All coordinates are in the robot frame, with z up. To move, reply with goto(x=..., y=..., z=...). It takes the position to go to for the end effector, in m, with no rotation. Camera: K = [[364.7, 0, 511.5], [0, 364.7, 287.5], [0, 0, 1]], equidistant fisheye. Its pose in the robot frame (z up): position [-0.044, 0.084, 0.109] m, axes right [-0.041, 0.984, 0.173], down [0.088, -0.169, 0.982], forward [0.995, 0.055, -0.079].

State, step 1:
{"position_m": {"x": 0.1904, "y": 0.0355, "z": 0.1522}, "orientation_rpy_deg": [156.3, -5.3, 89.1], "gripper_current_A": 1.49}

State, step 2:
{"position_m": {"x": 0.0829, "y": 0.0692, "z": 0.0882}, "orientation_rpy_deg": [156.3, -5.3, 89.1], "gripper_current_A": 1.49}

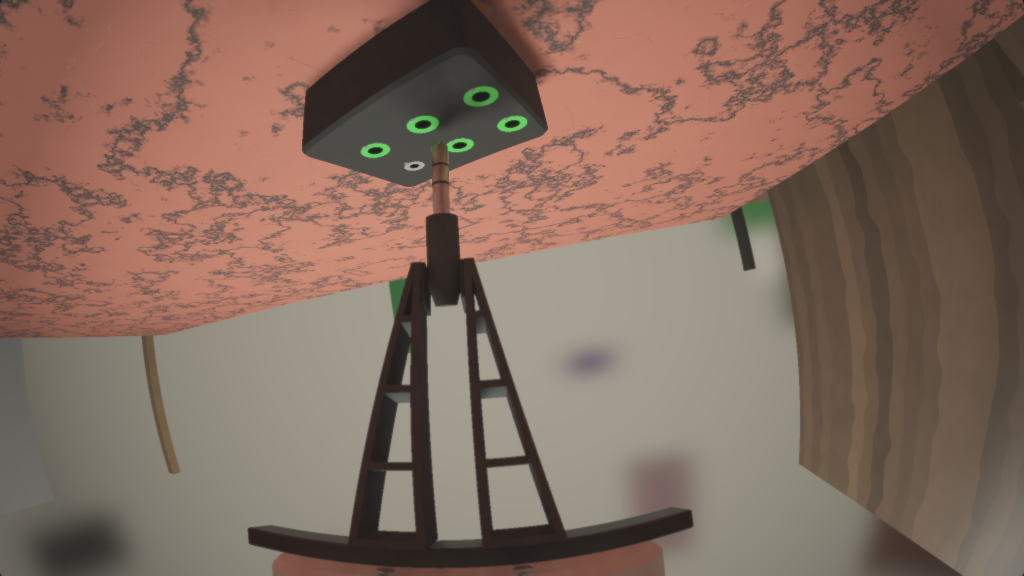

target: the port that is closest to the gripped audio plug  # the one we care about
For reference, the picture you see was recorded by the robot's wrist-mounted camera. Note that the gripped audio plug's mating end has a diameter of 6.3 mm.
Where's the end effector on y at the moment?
0.0692 m
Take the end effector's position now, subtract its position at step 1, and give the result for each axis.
{"x": -0.1075, "y": 0.0337, "z": -0.0640}
